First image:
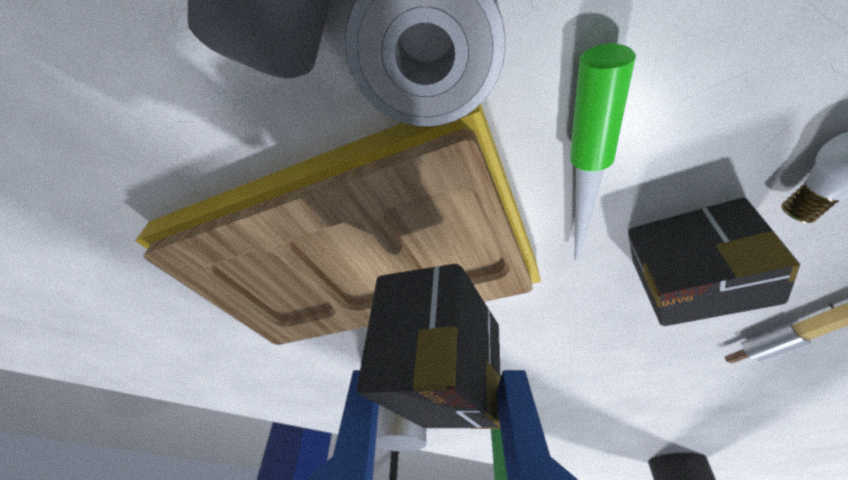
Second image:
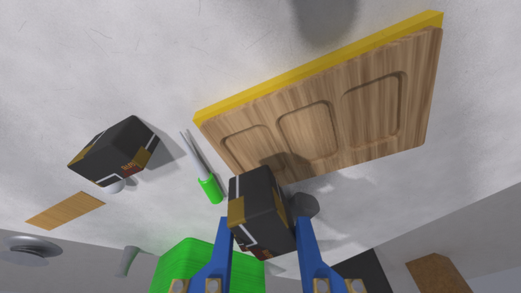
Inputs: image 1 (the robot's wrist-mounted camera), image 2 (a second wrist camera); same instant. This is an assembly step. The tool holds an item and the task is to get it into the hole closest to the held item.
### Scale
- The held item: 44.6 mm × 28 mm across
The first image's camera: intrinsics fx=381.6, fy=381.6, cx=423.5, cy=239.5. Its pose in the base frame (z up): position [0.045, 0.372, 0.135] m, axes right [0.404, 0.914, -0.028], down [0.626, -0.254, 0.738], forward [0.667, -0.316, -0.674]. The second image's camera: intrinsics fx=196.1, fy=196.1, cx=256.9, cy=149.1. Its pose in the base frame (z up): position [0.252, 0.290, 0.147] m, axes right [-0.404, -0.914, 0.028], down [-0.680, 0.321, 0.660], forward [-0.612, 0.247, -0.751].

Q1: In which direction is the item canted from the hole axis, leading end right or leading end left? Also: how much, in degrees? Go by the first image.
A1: Right, 4°

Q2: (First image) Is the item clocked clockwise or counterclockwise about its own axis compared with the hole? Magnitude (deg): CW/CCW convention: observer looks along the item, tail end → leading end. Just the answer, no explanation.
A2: Clockwise, 1°

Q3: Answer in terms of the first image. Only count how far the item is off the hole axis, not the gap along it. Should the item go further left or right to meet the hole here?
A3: right

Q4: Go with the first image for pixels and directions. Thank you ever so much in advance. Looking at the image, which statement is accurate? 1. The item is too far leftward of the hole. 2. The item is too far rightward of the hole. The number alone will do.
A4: 1

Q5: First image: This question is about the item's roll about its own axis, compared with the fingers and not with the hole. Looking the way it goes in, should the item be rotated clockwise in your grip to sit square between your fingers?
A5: Yes

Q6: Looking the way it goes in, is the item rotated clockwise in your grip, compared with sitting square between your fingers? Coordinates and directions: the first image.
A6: No

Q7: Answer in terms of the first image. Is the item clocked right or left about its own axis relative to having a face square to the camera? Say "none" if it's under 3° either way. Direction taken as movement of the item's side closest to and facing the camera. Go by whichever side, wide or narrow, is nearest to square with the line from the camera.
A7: Left

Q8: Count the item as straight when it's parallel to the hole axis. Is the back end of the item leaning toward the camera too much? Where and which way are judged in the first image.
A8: No

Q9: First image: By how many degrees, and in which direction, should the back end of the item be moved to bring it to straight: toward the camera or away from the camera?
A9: 6°, toward the camera

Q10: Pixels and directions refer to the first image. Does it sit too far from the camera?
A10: No.

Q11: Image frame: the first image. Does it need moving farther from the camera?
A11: Yes.
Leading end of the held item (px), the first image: (442, 301)
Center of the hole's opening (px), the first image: (448, 247)
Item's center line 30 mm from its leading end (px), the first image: (436, 394)
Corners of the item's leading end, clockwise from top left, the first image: (377, 275), (458, 262), (497, 324), (431, 330)
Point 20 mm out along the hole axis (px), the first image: (448, 288)
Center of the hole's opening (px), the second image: (256, 157)
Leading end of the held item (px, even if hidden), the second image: (260, 192)
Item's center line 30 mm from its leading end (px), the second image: (265, 230)
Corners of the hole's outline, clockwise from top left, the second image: (219, 141), (264, 124), (287, 170), (249, 182)
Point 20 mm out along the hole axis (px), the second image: (256, 176)
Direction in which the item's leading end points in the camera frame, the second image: [-0.09, -0.57, 0.82]
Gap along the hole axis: 29.6 mm
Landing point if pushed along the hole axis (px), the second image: (259, 162)
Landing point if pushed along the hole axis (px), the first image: (442, 237)
